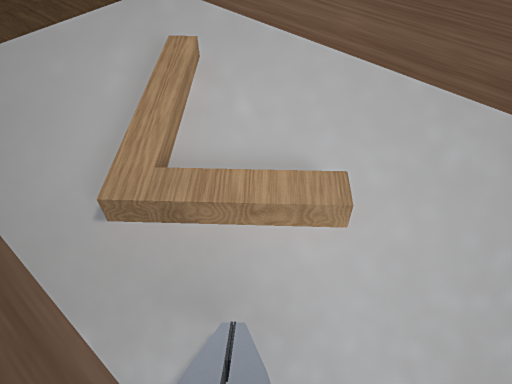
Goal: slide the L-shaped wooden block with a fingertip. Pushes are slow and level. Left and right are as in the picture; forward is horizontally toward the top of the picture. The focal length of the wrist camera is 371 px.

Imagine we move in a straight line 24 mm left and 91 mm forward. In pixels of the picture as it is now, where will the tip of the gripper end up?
(195, 161)

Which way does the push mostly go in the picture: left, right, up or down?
up

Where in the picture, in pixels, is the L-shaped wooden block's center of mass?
(189, 136)

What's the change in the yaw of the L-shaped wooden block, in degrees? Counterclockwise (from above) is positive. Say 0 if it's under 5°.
0
